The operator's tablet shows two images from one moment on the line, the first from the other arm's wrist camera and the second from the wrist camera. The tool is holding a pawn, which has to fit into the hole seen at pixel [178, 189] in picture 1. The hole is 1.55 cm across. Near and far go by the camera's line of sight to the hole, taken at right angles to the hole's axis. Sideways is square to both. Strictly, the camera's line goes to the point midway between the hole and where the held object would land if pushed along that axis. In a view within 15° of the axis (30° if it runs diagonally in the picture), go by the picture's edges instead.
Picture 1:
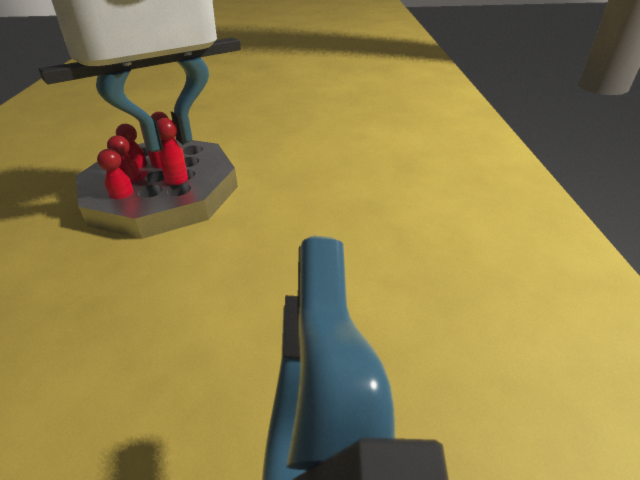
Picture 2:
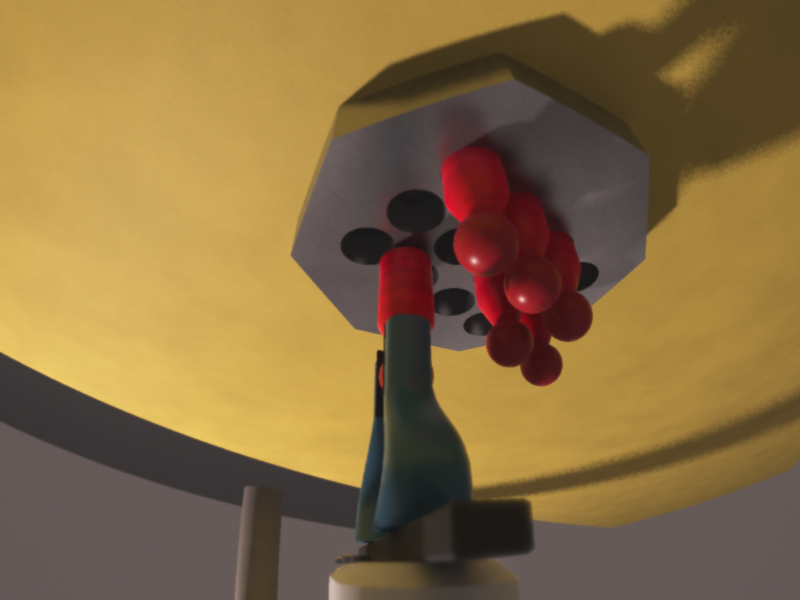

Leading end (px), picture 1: [176, 179]
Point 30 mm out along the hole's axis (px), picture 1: [167, 147]
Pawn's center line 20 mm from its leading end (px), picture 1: [170, 152]
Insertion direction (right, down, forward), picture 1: [0.02, 0.77, 0.64]
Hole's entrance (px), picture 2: [367, 247]
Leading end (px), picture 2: [405, 262]
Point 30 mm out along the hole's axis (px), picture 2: [363, 338]
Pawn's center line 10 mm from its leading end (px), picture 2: [405, 290]
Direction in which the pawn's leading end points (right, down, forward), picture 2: [0.00, -0.83, 0.56]
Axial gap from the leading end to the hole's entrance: 0.7 mm
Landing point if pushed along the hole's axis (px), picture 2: [405, 260]
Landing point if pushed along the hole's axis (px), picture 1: [176, 180]
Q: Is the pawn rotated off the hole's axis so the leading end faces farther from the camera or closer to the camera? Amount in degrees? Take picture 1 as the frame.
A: 1° closer
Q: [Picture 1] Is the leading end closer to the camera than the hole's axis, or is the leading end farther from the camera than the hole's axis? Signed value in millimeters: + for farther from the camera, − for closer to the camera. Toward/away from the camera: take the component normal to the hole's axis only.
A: 12.2
